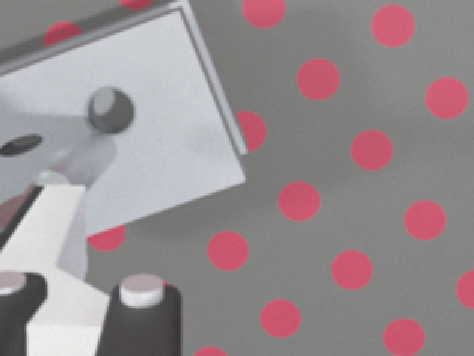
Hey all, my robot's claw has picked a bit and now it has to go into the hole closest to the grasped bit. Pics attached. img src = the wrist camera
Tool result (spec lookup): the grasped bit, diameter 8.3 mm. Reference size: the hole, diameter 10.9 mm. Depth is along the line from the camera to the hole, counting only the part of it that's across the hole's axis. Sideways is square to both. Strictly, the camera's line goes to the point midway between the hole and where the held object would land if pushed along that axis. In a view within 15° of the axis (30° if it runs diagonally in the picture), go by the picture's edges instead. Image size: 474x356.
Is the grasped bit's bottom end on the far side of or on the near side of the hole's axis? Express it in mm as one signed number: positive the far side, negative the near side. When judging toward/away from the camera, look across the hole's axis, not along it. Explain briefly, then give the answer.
Leading end at (99, 150), hole at (110, 112)
Gap along the axis ≈ 14.6 mm
Pushed straight in, it lands at (110, 129)
Its miss has a component of 14.2 px to the far side
Scale that way ≈ 4.21 px/mm
Offset = 14.2 / 4.21 = 3.4 mm
Answer: 3.4
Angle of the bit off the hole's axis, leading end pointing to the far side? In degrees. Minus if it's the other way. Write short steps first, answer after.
If it were straight, the bit would be seen about 21° from end-on
It's seen about 19° from end-on
Its tail end leans 21 - 19 = 2° to the near side, so its leading end points to the far side
Answer: 2
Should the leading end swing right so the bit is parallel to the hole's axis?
No
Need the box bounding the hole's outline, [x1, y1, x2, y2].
[86, 89, 134, 135]
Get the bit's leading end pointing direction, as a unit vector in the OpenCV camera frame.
[0.11, -0.03, 0.99]
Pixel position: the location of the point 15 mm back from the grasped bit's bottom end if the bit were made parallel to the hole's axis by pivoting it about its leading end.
(84, 174)
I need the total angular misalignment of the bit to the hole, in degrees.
6
